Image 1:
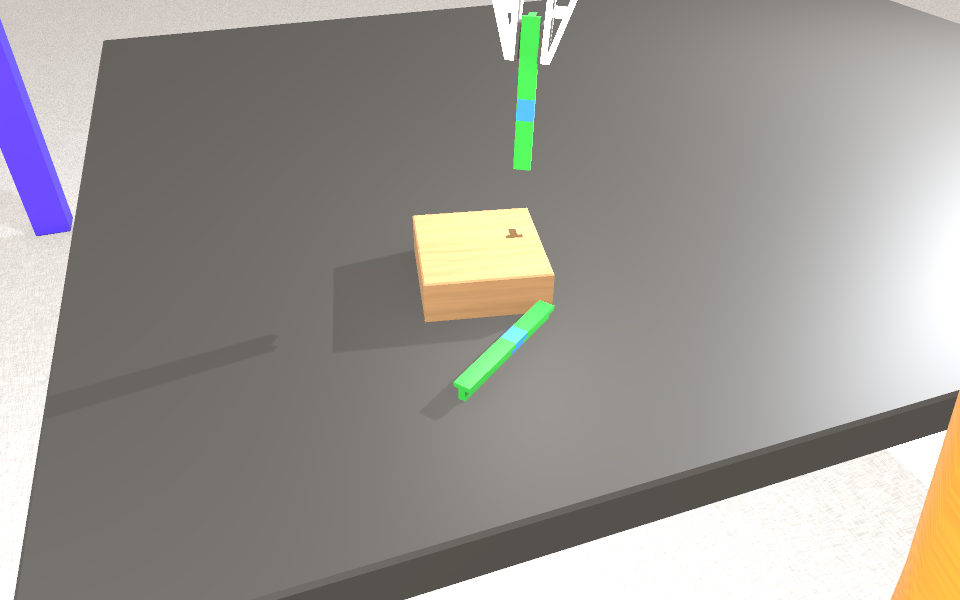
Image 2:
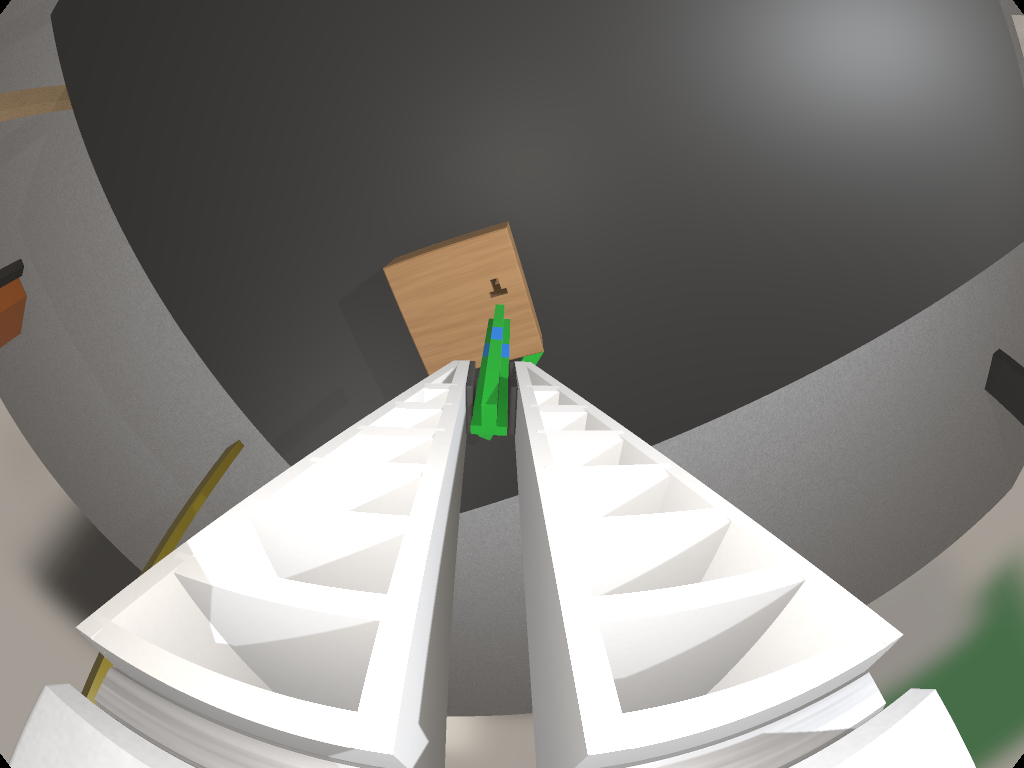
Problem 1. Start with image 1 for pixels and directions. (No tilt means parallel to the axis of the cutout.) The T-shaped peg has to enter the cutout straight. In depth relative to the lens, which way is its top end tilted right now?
Away from the lens

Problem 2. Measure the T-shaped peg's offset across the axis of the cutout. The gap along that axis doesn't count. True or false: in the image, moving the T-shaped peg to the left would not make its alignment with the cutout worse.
True

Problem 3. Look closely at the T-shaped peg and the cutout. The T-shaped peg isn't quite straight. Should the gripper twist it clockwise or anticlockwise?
anticlockwise
